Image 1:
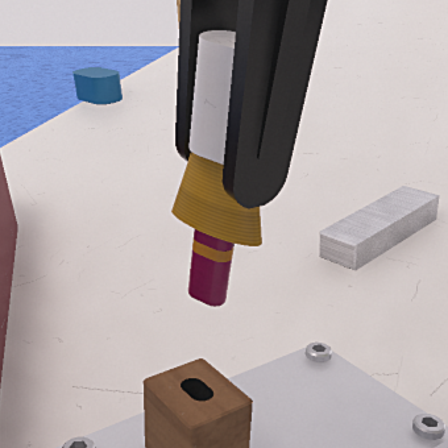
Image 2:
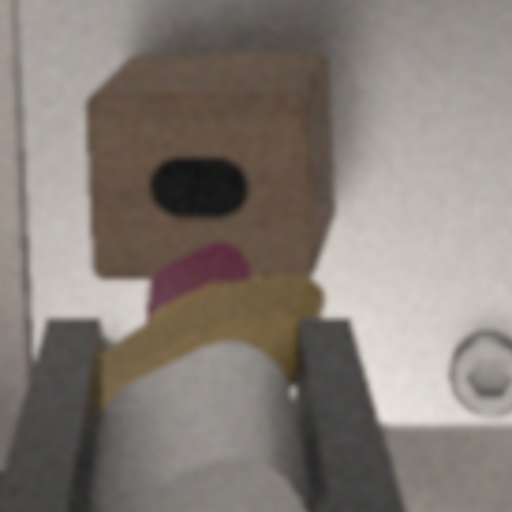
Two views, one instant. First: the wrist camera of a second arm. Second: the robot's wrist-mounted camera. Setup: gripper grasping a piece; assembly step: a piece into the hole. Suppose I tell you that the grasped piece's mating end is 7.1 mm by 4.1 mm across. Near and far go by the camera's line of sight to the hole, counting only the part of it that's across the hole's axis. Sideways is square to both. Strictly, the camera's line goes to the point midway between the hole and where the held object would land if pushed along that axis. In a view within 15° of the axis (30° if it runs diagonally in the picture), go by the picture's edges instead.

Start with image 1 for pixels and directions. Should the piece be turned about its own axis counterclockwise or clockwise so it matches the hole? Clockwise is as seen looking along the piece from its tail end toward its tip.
clockwise
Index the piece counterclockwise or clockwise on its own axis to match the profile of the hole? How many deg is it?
23° clockwise
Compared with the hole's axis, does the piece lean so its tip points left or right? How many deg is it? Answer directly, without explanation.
5° left
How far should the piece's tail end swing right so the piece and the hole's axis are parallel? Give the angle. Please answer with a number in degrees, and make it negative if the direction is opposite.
-5
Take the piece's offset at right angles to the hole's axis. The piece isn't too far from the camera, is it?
No, it isn't.
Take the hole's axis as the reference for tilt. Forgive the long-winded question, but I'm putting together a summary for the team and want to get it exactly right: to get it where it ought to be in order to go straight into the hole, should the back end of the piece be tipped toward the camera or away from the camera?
Away
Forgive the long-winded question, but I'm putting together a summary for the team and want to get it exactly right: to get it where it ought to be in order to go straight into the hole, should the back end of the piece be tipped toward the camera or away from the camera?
Away
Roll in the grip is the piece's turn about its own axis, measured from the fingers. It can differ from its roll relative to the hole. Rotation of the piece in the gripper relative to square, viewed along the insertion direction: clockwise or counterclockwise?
Counterclockwise
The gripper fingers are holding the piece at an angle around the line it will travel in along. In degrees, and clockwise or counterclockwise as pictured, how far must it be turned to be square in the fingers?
26 degrees, clockwise
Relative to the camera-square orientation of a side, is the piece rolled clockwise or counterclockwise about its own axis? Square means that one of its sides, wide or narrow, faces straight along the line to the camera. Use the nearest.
clockwise
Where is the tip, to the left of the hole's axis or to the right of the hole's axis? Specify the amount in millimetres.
1.4 mm right
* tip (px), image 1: [206, 296]
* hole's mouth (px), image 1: [196, 389]
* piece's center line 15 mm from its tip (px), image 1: [216, 221]
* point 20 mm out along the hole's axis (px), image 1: [198, 298]
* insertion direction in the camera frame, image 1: [-0.03, 0.89, 0.45]
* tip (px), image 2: [198, 280]
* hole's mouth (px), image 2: [198, 187]
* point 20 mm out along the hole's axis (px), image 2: [153, 259]
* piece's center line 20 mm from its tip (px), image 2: [198, 385]
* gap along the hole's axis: 22.3 mm
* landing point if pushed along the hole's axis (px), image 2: [243, 196]
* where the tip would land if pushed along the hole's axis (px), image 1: [203, 399]
